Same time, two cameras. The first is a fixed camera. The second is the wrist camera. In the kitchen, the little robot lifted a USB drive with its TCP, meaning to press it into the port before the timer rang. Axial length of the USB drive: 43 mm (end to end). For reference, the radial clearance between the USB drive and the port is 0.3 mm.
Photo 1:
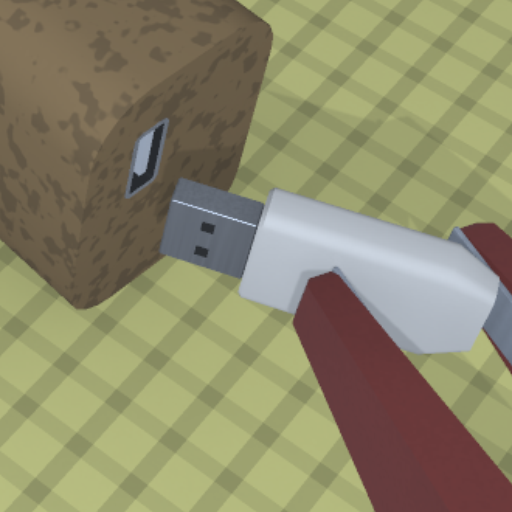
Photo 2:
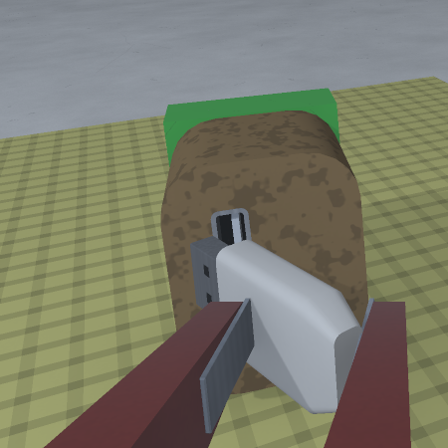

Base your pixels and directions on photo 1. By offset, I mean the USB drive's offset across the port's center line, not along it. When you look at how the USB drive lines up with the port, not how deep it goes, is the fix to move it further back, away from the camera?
Yes
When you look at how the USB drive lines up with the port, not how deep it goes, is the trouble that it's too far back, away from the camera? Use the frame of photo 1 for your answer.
No
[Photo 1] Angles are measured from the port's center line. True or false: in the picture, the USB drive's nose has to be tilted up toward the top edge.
True
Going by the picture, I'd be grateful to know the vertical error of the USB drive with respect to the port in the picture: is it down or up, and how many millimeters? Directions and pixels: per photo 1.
Down, 4 mm
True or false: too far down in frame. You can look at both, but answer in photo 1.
True
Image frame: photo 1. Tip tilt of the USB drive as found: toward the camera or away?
As found, the tip is tilted 17° toward the camera.
